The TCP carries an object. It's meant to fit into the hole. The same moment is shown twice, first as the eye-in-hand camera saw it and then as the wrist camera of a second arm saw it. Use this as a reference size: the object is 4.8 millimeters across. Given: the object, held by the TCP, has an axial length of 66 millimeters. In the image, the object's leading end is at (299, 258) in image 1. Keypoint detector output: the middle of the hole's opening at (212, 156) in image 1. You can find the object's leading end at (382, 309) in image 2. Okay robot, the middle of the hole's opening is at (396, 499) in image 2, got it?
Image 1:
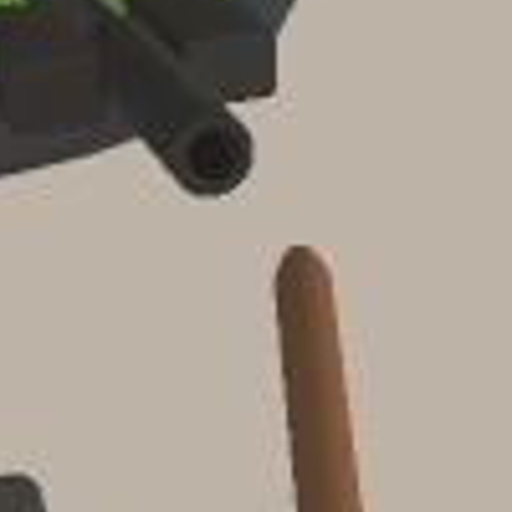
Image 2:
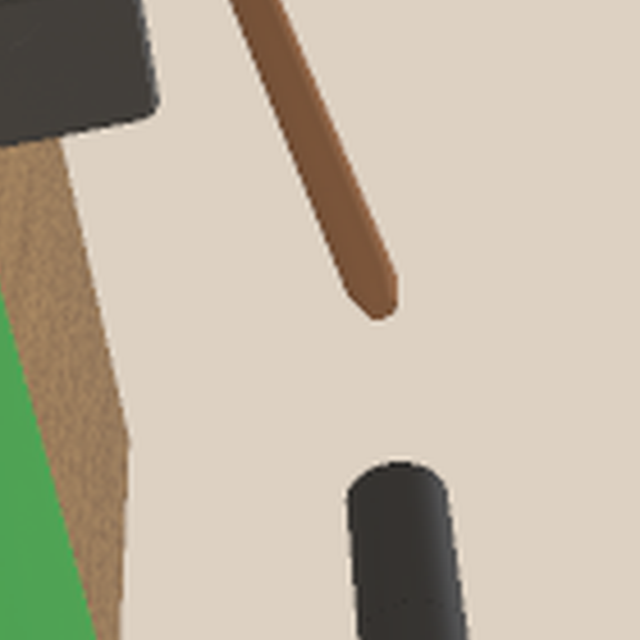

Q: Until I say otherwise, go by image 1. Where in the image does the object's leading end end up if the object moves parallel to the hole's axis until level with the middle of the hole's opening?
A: (217, 169)

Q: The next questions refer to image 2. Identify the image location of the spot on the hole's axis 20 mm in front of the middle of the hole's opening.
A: (378, 340)

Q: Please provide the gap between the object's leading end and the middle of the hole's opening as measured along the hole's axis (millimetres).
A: 22.7 mm

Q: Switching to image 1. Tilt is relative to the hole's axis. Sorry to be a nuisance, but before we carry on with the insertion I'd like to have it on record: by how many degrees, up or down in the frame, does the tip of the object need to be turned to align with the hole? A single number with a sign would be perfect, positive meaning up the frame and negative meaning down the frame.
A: -15°

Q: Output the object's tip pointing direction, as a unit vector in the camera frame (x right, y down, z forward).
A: [0.01, -0.66, 0.75]

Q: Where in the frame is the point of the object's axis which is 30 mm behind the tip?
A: (328, 508)

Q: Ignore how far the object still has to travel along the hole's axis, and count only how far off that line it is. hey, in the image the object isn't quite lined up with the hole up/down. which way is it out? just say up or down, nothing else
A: down

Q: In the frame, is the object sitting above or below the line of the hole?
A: Below

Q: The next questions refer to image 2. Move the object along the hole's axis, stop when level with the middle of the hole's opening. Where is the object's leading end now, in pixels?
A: (403, 486)

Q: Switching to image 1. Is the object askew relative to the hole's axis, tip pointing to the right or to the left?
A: Right

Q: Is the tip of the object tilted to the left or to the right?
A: The tip is tilted to the right.

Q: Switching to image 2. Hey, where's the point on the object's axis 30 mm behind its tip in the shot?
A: (284, 71)

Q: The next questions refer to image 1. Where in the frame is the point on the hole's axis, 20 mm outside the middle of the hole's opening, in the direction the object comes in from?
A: (283, 233)
